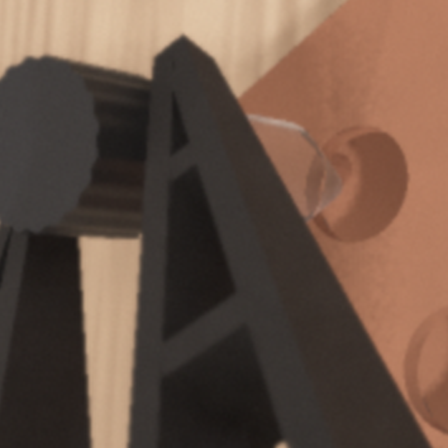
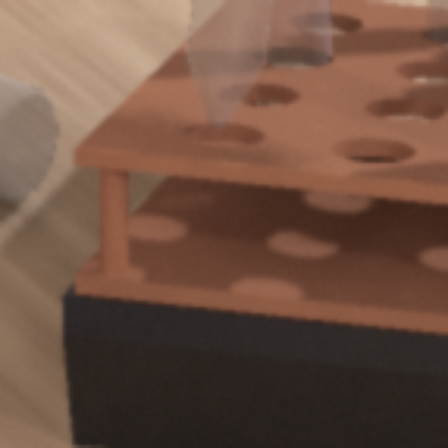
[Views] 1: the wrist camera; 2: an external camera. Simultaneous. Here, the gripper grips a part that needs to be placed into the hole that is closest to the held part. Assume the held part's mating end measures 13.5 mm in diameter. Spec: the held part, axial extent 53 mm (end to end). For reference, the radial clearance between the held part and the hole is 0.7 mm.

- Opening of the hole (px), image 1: (355, 183)
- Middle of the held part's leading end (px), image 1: (331, 186)
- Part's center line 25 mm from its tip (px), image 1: (209, 168)
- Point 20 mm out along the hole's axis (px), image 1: (261, 146)
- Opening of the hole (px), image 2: (222, 134)
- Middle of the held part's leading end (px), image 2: (217, 123)
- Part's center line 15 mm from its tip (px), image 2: (227, 42)
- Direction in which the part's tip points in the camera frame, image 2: [-0.18, 0.86, 0.48]
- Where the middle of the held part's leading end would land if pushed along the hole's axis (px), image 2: (217, 137)
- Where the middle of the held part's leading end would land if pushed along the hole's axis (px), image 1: (342, 190)

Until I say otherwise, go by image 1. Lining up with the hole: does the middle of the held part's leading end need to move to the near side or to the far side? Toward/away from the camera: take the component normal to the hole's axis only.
Near side

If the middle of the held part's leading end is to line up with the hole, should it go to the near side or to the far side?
Near side

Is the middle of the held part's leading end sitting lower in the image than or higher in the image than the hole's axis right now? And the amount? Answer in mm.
1.4 mm lower

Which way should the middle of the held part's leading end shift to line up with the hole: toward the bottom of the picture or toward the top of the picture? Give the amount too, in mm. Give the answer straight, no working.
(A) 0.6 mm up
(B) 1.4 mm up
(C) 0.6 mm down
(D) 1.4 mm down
B

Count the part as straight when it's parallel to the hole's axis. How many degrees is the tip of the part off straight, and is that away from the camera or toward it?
4°, away from the camera

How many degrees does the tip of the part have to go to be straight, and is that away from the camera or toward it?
4°, toward the camera

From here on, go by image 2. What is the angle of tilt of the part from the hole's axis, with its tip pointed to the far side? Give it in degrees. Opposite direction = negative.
5

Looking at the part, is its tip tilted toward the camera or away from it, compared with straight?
away
